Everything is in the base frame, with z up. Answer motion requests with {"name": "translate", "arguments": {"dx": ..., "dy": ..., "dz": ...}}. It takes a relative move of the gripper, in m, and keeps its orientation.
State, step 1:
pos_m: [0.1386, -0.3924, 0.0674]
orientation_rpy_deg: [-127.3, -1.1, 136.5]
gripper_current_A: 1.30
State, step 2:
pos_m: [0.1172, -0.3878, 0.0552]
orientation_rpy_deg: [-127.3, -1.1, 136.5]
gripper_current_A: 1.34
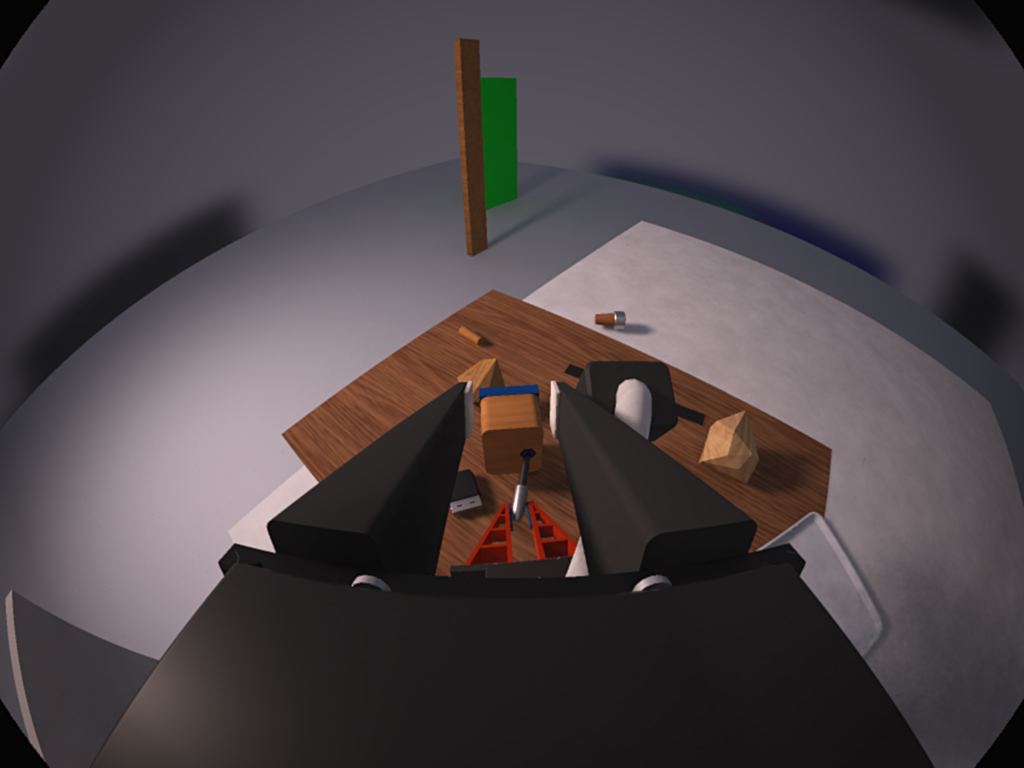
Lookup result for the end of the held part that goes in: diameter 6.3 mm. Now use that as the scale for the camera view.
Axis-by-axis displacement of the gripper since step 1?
[-0.0214, 0.0046, -0.0122]
